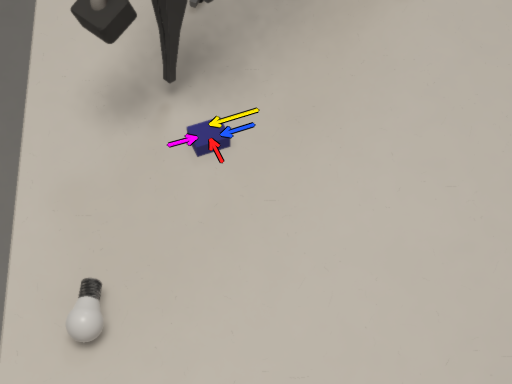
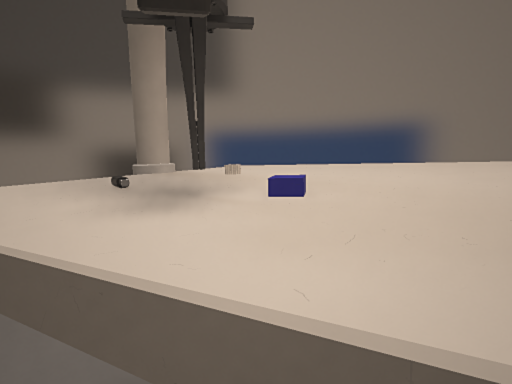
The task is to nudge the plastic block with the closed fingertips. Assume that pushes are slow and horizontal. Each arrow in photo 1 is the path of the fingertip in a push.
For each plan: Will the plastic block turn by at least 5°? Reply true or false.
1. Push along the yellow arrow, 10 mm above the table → true
